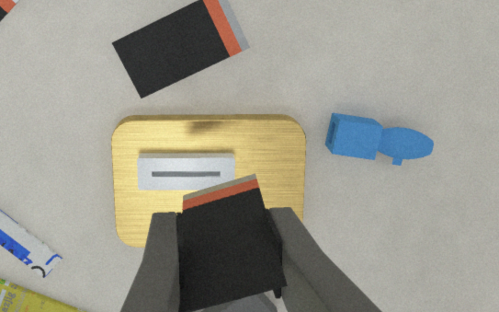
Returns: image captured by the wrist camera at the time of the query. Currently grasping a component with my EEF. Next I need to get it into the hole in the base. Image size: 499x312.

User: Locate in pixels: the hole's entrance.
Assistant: (186, 174)

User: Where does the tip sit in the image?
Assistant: (219, 185)

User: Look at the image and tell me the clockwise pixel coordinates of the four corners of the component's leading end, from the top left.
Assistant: (183, 195), (255, 173), (255, 176), (184, 197)

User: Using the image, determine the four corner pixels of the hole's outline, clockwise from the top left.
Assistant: (151, 171), (220, 171), (220, 176), (152, 176)

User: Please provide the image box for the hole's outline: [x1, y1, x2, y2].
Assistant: [151, 171, 220, 176]

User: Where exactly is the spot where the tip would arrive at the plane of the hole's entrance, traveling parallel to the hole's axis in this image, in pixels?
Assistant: (216, 159)

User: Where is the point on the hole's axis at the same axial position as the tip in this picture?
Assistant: (184, 202)

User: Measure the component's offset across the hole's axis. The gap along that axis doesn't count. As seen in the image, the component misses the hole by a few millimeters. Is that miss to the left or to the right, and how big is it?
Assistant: To the right, 14 mm

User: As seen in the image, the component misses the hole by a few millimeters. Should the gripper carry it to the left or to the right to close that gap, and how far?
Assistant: To the left, 14 mm

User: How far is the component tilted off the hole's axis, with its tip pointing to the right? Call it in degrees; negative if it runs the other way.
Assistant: 1

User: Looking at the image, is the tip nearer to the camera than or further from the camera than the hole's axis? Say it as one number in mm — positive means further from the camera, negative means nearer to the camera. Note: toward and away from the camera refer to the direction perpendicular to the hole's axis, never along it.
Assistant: -7

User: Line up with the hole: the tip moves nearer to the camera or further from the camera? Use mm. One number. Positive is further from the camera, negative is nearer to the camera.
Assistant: 7

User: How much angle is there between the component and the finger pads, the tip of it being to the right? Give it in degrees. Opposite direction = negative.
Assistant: 5

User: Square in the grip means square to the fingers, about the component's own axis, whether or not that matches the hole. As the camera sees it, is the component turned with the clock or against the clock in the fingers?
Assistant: against

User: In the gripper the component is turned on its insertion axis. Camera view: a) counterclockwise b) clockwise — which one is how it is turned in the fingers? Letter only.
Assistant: a

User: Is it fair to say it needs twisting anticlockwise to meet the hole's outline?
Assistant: No

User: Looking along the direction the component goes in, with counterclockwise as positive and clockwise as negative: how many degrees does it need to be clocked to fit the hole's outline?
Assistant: -19°
